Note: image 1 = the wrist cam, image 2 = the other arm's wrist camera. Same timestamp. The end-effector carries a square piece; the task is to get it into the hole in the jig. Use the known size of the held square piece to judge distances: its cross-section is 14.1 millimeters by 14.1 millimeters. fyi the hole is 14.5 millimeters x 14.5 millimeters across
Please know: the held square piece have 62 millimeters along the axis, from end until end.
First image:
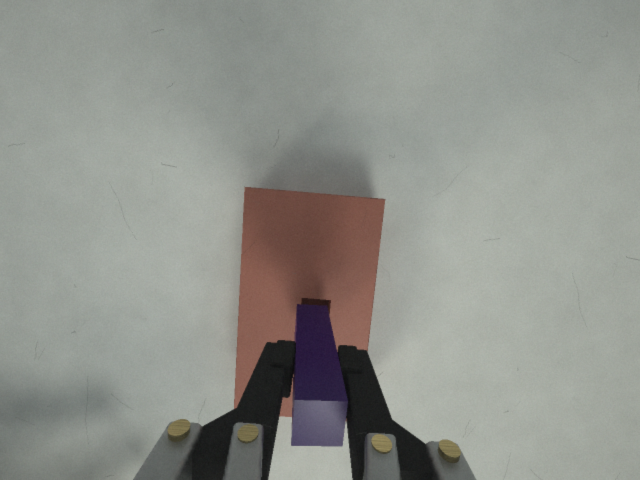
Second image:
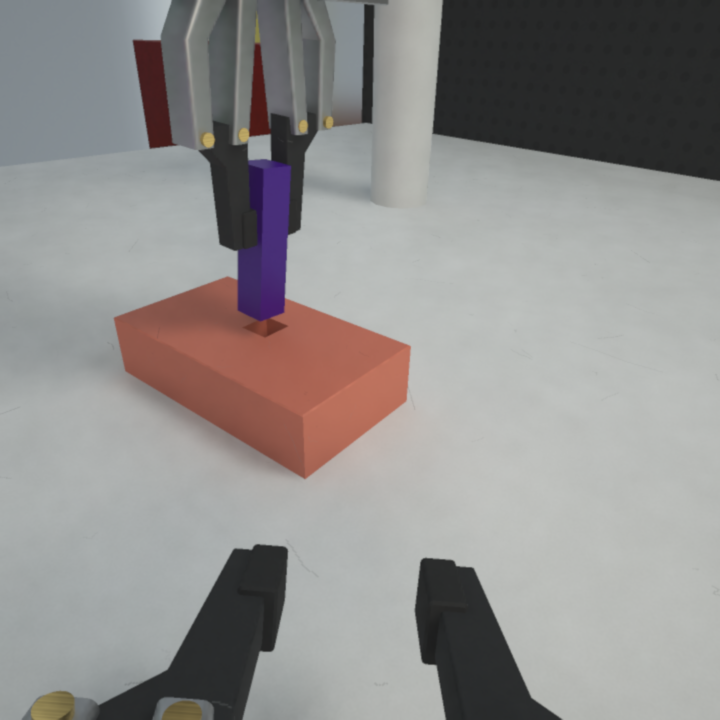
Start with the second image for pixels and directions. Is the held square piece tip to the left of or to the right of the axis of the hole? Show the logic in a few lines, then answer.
Tip at [261, 311], hole at [265, 326]
Gap along the axis ≈ 8.0 mm
Pushed straight in, it lands at [262, 328]
Its miss has a component of 3.3 px left
Scale that way ≈ 2.3 px/mm
Offset = 3.3 / 2.3 = 1.4 mm
Answer: left
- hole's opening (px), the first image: [315, 312]
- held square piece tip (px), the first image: [310, 319]
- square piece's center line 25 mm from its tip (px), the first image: [313, 348]
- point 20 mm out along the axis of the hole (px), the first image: [314, 330]
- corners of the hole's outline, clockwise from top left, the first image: [301, 297], [331, 300], [328, 327], [299, 325]
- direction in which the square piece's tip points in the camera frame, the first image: [-0.07, -0.20, 0.98]
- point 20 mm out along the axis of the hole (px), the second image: [262, 284]
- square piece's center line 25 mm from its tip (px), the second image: [262, 256]
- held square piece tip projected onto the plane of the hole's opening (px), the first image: [311, 312]
